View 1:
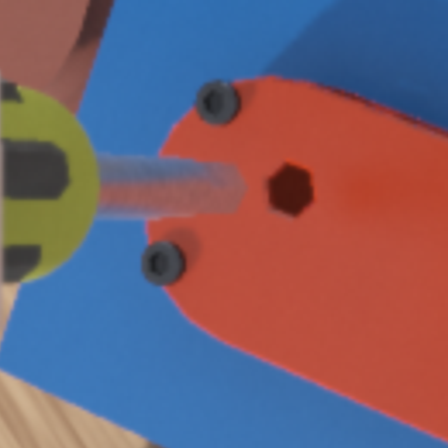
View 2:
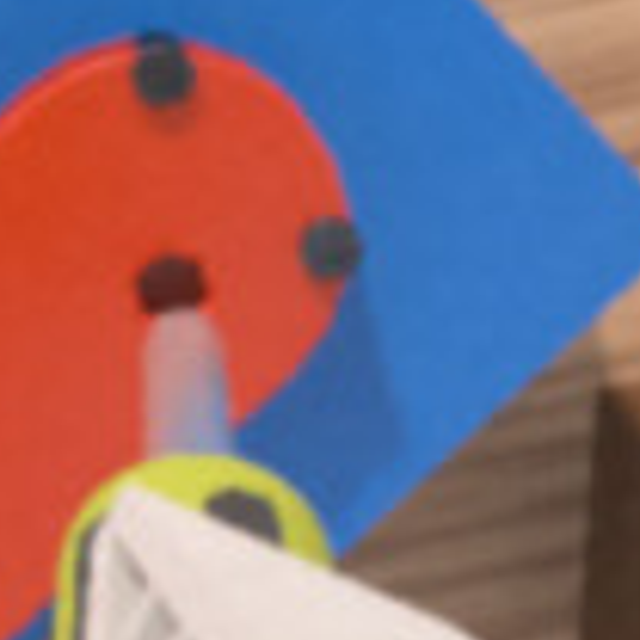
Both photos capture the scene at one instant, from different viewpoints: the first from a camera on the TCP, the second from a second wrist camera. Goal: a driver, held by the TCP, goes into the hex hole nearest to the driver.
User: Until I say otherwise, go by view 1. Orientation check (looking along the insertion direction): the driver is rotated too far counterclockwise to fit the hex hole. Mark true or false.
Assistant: True

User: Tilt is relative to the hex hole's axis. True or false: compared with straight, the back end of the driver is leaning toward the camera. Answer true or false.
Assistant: true

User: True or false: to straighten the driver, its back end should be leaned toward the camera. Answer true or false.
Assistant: false
